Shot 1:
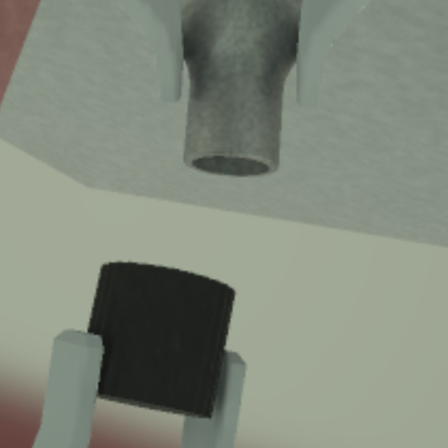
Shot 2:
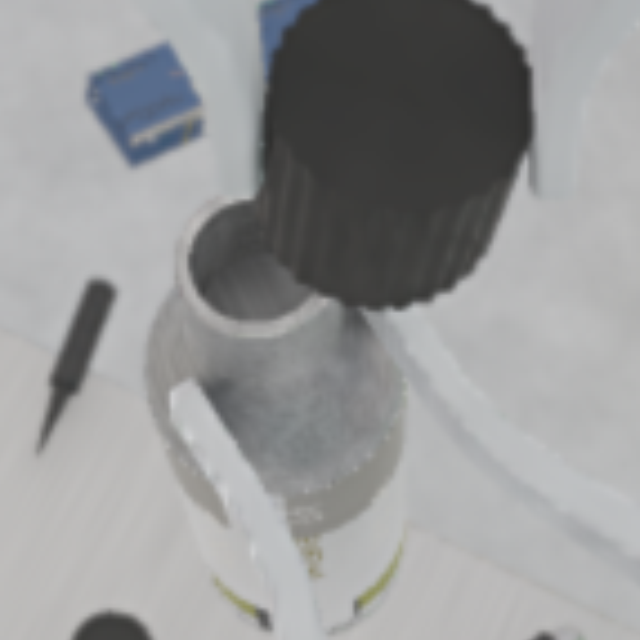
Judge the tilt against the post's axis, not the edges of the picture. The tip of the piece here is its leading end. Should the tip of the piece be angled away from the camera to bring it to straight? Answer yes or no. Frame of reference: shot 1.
no

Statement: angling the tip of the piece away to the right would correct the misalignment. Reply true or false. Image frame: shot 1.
false

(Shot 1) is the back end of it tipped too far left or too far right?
left

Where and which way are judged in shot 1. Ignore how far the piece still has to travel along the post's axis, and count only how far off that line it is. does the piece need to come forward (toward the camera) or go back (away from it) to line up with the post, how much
back, 10.9 mm

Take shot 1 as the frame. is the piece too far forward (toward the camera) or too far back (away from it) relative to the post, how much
too far forward, 10.9 mm

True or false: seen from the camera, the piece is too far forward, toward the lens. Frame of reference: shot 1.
True

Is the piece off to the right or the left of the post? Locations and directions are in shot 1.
It's off to the left.

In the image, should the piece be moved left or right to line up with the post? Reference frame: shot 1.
Right
